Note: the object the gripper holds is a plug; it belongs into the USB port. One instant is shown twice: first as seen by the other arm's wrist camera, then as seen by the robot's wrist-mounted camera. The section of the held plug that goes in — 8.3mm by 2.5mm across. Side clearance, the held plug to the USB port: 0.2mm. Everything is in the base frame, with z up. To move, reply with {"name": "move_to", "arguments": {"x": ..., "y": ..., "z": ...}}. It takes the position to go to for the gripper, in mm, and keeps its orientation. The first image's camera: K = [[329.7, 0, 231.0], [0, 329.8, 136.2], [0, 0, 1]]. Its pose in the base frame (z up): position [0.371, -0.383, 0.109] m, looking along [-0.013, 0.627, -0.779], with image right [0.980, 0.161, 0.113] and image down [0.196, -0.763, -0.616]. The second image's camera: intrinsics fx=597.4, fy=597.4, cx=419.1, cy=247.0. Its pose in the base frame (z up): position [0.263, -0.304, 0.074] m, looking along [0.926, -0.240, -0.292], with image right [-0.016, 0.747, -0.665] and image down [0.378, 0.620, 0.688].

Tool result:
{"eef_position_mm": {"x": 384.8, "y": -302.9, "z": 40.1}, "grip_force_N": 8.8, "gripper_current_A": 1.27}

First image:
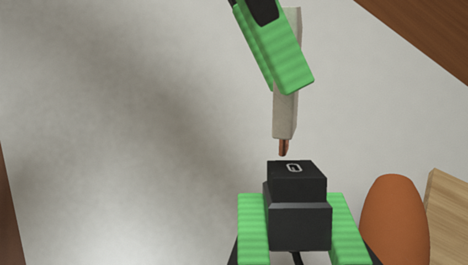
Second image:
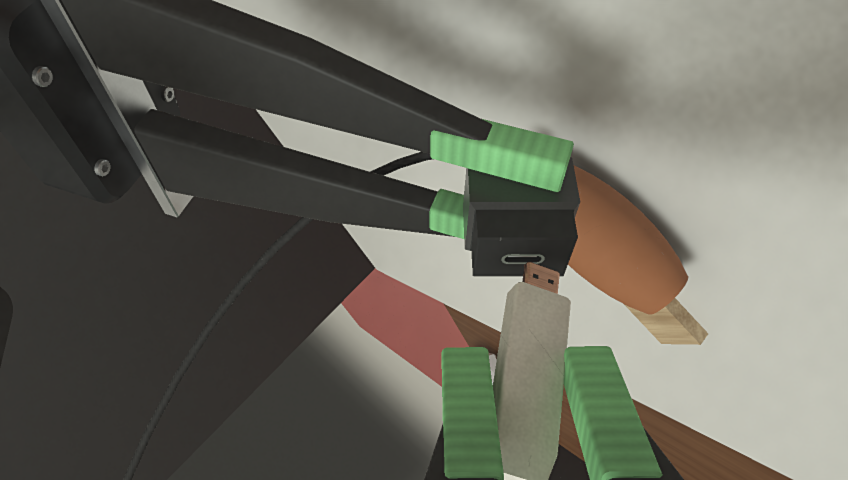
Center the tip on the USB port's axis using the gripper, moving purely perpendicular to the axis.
{"name": "move_to", "arguments": {"x": 387.9, "y": -305.0, "z": 42.8}}
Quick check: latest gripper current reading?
1.27 A
